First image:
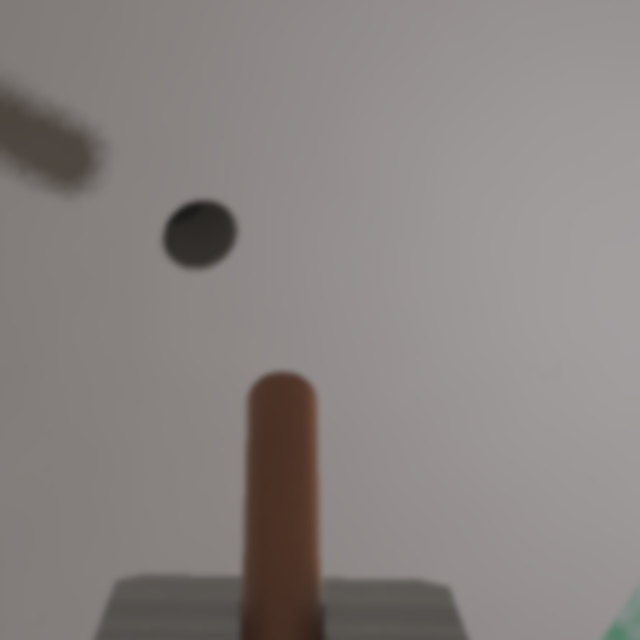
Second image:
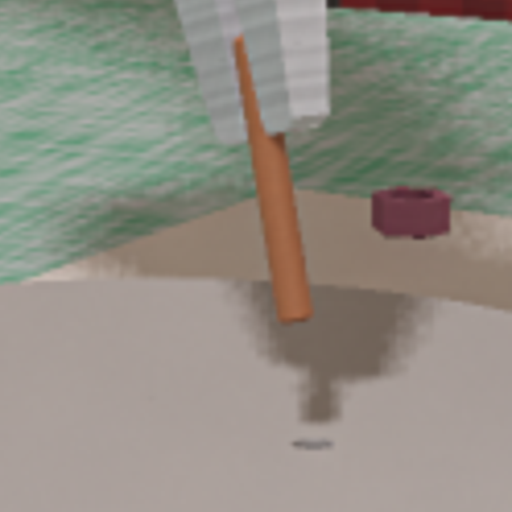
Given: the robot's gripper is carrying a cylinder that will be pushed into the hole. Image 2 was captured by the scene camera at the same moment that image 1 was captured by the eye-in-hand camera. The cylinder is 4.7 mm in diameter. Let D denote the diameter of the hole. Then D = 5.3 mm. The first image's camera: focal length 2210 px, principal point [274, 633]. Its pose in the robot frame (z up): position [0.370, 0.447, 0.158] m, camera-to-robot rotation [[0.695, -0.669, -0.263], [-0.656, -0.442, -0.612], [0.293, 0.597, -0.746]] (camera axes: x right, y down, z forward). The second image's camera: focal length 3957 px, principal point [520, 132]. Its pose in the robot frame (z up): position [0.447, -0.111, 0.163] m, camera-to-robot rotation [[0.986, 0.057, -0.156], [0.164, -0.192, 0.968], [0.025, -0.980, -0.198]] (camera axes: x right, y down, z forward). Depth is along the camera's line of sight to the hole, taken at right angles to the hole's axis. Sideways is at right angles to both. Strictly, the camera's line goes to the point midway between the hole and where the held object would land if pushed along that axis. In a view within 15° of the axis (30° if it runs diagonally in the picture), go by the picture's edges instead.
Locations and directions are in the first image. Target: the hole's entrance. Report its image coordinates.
[199, 235]
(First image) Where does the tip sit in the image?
[282, 396]
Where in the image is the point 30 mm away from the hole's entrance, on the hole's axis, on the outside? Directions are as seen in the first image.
[332, 464]
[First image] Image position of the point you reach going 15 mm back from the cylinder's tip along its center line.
[281, 531]
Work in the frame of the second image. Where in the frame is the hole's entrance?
[313, 443]
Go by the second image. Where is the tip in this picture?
[296, 322]
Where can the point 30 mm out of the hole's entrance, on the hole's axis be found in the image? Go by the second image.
[316, 214]
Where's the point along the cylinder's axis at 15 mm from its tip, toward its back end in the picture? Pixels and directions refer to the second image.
[277, 205]
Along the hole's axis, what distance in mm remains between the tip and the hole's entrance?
16.6 mm
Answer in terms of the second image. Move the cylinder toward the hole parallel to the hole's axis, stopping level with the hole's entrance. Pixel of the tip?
[294, 449]
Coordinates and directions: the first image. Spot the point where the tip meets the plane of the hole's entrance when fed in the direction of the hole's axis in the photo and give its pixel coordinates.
[213, 276]
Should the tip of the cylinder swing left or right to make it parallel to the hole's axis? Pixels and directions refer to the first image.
left
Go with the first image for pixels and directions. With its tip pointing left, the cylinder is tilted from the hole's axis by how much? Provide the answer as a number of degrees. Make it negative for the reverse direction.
-16
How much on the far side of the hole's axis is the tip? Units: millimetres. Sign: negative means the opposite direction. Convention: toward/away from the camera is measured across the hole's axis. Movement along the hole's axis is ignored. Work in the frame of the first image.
+3.6
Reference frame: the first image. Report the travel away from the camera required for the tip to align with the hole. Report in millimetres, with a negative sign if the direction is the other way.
-3.6
